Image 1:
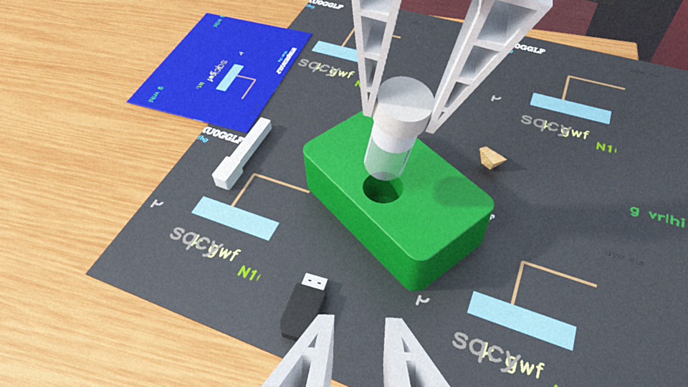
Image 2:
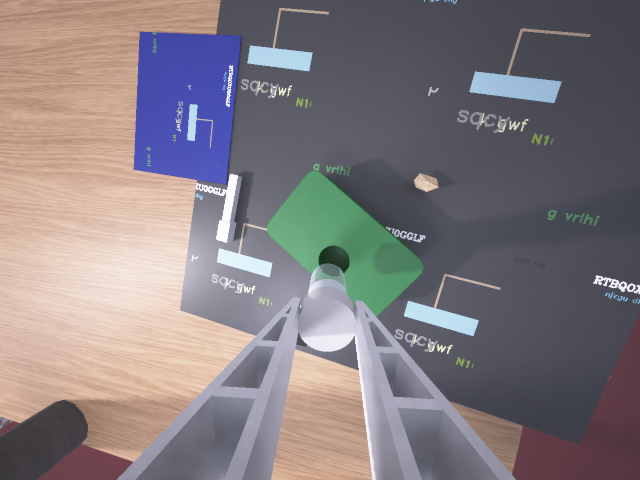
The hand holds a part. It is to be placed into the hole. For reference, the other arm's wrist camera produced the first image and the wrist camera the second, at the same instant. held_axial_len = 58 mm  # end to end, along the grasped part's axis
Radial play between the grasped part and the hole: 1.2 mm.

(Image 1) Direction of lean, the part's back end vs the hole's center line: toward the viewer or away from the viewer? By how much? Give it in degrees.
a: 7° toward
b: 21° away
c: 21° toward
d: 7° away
a
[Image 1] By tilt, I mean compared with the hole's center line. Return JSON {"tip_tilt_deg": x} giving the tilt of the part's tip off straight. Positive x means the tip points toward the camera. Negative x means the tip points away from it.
{"tip_tilt_deg": -7}
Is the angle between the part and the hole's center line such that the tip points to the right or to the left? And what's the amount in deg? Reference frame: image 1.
left, 9°
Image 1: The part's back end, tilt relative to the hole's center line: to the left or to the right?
right
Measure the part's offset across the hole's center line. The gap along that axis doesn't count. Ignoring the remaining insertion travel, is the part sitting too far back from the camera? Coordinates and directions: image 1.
No.
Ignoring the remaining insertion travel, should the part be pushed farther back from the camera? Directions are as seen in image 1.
Yes.
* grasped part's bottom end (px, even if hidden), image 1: (383, 164)
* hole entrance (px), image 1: (383, 187)
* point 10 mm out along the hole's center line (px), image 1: (383, 176)
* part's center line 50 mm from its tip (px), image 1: (402, 108)
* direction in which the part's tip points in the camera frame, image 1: [-0.12, 0.49, 0.86]
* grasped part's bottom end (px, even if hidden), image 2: (328, 278)
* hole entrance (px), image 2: (333, 261)
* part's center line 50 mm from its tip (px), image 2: (327, 317)
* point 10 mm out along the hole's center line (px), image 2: (331, 263)
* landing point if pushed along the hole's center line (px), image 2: (334, 269)
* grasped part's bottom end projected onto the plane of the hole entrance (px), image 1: (382, 195)
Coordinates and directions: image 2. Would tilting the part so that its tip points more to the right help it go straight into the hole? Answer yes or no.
yes
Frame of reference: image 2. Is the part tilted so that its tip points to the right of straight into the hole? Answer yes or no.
no
